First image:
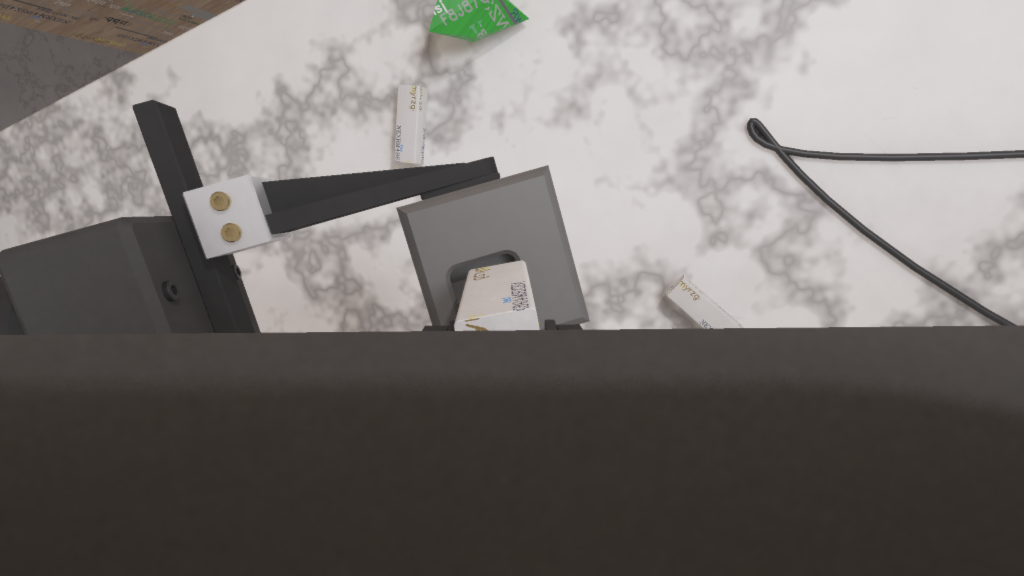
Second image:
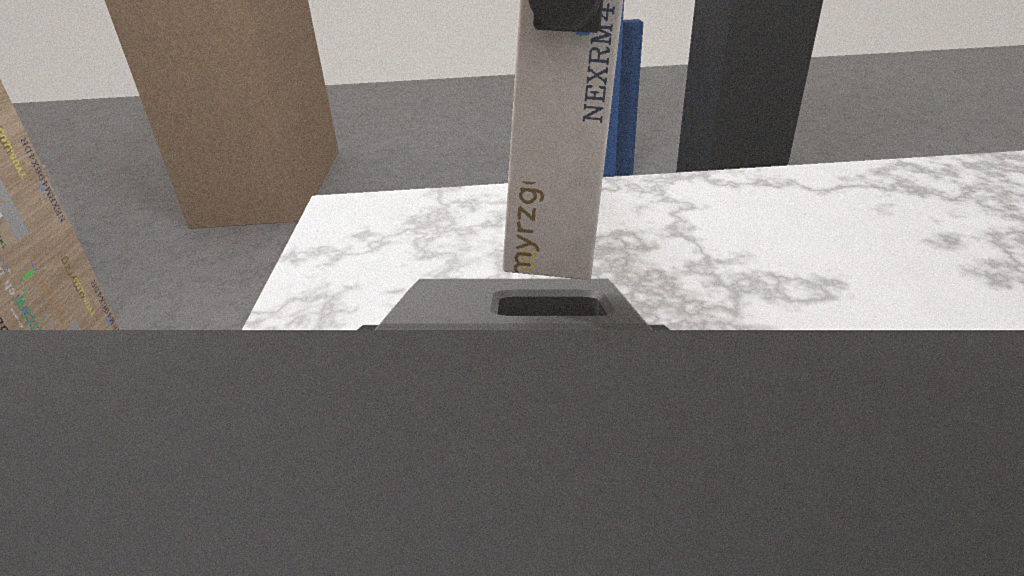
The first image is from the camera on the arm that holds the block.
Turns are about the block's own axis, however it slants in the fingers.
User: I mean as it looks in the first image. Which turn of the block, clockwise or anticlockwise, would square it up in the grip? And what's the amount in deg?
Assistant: 10.0° clockwise
